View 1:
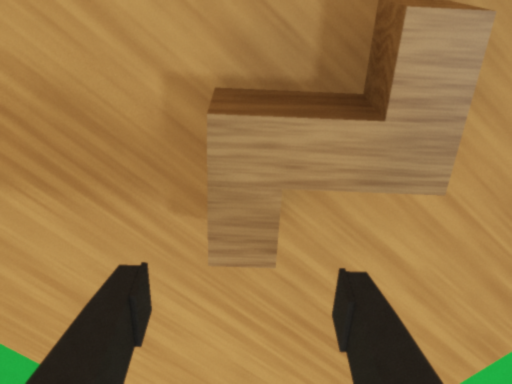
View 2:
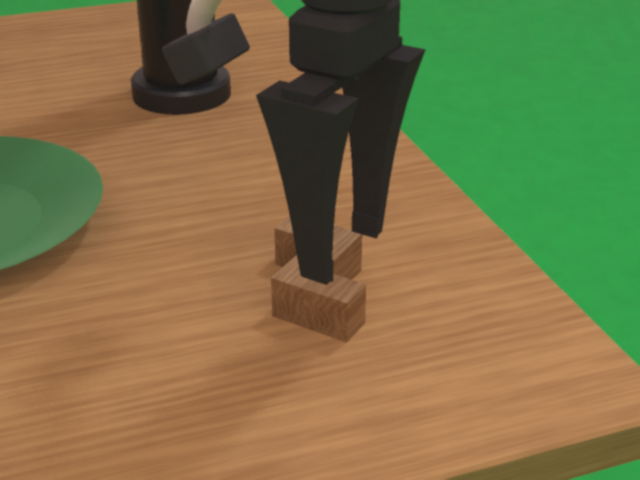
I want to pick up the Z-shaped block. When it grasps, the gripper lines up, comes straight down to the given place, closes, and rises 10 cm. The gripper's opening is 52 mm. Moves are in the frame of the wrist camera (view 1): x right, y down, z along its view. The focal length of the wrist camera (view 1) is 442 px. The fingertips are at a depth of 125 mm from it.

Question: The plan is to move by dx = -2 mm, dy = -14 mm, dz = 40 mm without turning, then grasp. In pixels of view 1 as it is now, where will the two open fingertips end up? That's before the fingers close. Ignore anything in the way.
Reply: (172, 226) and (311, 231)

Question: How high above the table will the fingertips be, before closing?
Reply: 10 mm

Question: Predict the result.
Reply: It's held firmly, and lifts cleanly.
